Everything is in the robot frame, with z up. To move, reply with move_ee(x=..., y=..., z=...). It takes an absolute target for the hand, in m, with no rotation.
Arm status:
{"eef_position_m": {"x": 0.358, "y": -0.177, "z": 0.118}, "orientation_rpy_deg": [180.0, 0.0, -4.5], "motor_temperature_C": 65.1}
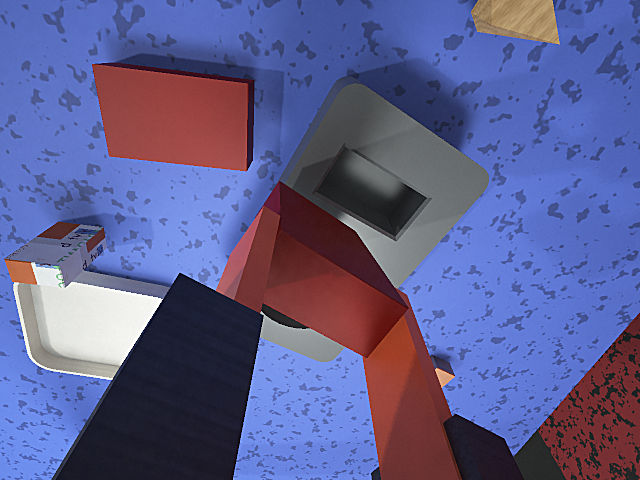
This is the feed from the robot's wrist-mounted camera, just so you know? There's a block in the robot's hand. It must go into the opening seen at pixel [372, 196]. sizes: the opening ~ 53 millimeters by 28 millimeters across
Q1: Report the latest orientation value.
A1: [180.0, 0.0, -4.5]
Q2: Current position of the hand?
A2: {"x": 0.358, "y": -0.177, "z": 0.118}
